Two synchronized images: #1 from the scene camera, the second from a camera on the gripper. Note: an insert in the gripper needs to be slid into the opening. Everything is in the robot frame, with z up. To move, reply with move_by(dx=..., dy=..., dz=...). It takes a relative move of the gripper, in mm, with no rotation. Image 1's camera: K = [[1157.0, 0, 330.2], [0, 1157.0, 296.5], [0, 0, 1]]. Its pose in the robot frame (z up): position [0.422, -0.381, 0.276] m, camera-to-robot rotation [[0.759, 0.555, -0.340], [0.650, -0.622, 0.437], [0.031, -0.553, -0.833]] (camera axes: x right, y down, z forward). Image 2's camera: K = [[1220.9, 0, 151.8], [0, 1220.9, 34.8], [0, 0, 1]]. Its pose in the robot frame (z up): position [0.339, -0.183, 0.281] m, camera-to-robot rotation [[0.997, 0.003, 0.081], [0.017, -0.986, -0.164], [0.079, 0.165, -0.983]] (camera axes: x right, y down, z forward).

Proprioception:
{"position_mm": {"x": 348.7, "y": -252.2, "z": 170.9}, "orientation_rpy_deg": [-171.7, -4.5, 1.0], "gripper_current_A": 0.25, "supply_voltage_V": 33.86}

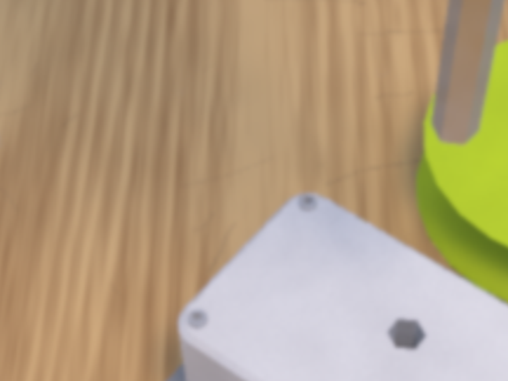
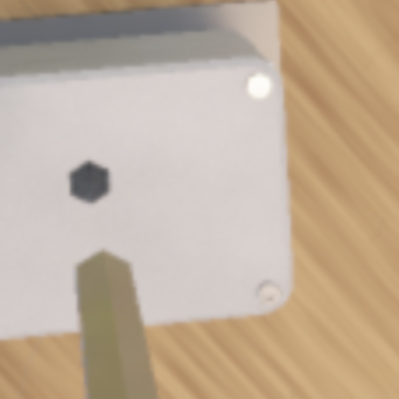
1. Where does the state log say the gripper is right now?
{"x": 348.7, "y": -252.2, "z": 170.9}
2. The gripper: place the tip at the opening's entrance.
move_by(dx=0.1, dy=-5.6, dz=-68.1)
